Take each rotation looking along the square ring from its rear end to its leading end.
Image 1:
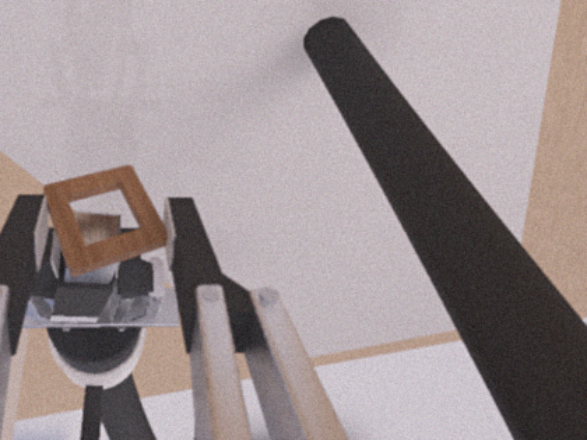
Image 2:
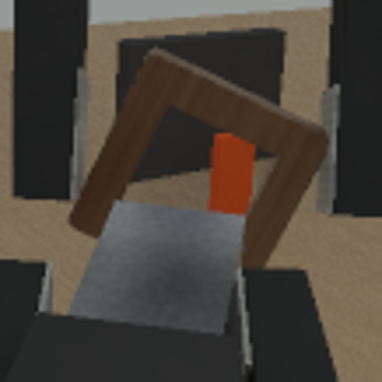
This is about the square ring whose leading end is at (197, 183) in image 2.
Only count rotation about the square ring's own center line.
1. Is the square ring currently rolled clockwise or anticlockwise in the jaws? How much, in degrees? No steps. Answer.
22° anticlockwise

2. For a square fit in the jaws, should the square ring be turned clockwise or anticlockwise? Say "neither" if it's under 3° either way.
Clockwise

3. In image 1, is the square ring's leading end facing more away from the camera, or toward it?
Away
